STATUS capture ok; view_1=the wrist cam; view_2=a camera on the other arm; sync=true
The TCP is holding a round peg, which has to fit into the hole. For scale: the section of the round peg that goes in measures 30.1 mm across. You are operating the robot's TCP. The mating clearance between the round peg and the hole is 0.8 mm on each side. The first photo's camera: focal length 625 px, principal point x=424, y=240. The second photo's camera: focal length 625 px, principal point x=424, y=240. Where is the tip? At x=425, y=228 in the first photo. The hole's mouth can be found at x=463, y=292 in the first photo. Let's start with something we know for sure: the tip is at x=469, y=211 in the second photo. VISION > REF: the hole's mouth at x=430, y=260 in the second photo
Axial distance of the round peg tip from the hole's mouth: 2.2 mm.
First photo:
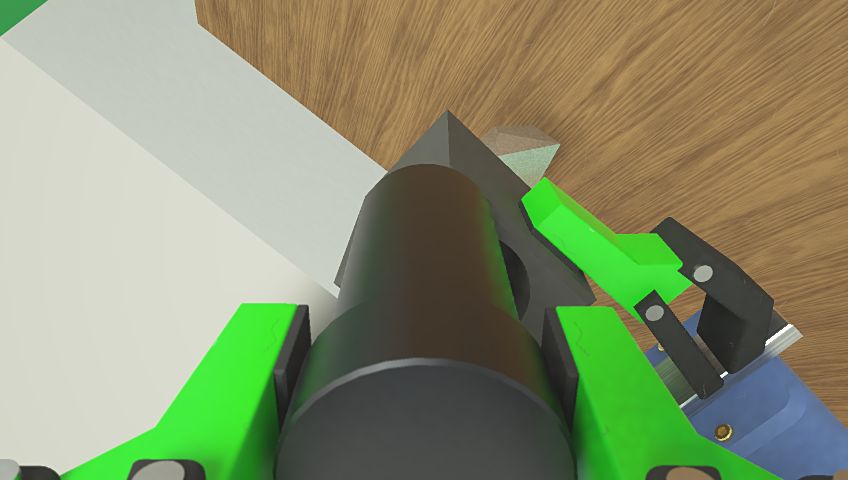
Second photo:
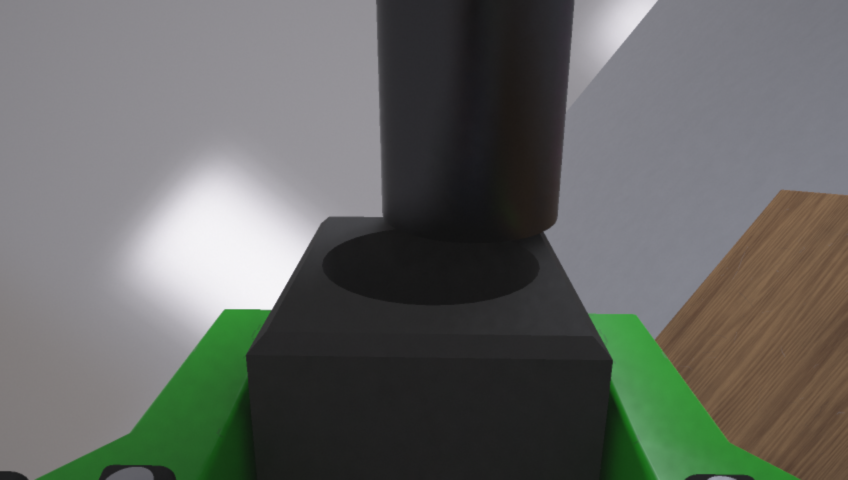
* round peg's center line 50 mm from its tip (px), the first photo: x=425, y=358
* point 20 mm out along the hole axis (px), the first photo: x=466, y=336
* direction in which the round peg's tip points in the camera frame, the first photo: [0.00, -0.41, 0.91]
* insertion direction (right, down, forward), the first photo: [0.03, -0.38, 0.93]
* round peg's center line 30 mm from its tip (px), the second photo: x=473, y=29
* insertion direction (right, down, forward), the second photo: [-0.01, 0.95, 0.32]
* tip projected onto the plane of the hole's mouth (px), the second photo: x=468, y=223
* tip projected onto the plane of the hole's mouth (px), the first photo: x=426, y=224
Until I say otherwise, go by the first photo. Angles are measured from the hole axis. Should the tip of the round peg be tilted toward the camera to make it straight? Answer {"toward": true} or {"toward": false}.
{"toward": false}
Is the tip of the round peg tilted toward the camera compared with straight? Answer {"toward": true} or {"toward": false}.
{"toward": true}
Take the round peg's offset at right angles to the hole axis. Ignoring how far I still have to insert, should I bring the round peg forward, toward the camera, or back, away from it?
I should bring it back.
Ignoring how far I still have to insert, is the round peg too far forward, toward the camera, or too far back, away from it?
It's too far forward.
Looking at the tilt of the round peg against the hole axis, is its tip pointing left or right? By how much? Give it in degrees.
left, 1°
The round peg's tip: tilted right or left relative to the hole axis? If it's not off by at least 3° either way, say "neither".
neither
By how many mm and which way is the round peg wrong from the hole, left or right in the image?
8.5 mm left
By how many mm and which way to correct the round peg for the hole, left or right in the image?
8.5 mm right
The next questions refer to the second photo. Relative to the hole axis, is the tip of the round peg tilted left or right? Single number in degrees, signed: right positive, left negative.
1
